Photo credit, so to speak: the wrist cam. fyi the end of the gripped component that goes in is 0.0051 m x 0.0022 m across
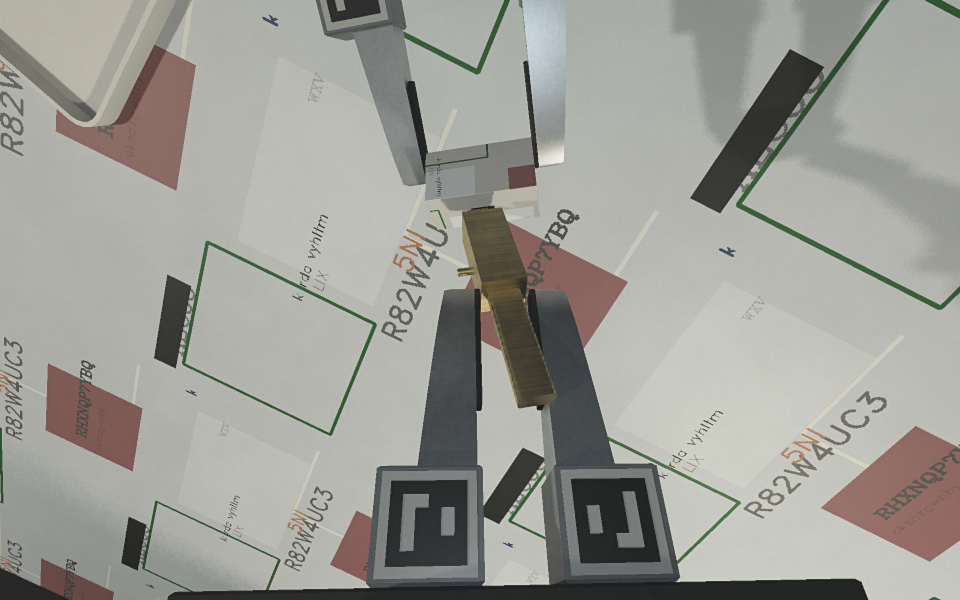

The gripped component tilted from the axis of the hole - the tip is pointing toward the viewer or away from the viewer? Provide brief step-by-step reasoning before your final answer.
If it were straight, the gripped component would be seen about 53° from end-on
It's seen about 38° from end-on
Its rear end leans 53 - 38 = 15° toward the viewer, so its tip points away from the viewer
=> Away
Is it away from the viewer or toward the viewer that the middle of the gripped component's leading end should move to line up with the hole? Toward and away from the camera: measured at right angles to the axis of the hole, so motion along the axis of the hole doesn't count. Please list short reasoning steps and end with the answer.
Tip at (477, 212), hole at (483, 210)
Gap along the axis ≈ 2.1 mm
Pushed straight in, it lands at (477, 205)
Its miss has a component of 5.0 px toward the viewer
Scale that way ≈ 2.38 px/mm
Offset = 5.0 / 2.38 = 2.1 mm
=> Away
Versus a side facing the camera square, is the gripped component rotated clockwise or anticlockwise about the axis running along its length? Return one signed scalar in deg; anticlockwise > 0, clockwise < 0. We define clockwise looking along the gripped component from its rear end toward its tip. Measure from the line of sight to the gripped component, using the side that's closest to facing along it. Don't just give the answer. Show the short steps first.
Across its tip, its midline runs from (468, 213) to (487, 211)
Square to the camera, that would run from (468, 215) to (487, 209)
So it's rolled about 14° clockwise
=> -14
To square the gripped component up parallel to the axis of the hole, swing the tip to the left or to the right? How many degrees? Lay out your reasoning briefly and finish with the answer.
Tip at (477, 212)
50 mm back along its center line: (528, 372)
If it were straight, that would be at (486, 405)
The difference has a component of 41.2 px to the right
At about 5.03 px/mm, that's 41.2 / 5.03 = 8.2 mm
Its rear end leans asin(8.2 / 50) = 9° that way, so its tip points to the left
=> Right, 9°
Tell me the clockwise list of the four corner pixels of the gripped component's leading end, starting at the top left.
(468, 210), (487, 207), (487, 214), (468, 216)
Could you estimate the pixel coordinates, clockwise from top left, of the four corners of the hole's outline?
(471, 208), (493, 205), (495, 212), (473, 215)
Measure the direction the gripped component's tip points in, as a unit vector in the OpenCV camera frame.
[-0.19, -0.72, 0.67]
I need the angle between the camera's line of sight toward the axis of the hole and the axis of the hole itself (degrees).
53°
